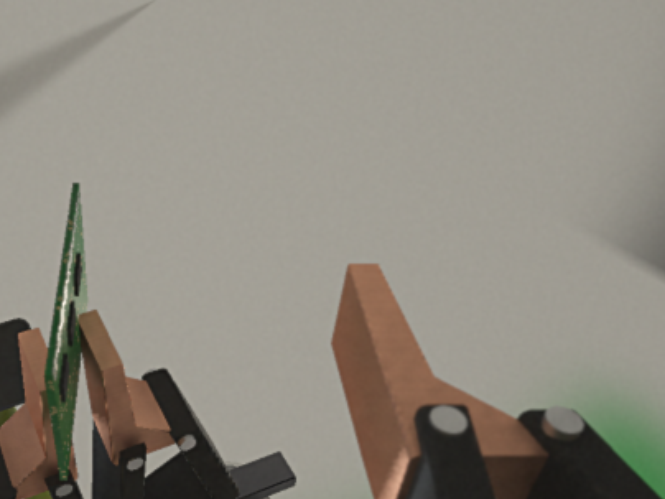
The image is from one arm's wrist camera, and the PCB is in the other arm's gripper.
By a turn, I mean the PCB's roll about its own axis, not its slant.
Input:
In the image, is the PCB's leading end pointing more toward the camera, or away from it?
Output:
Toward
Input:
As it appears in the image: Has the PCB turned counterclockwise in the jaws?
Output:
No
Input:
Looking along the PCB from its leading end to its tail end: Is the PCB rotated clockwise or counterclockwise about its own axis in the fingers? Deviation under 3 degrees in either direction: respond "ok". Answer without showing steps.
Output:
Clockwise
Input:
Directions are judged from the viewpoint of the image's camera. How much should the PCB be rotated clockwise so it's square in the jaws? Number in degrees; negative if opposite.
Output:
-24
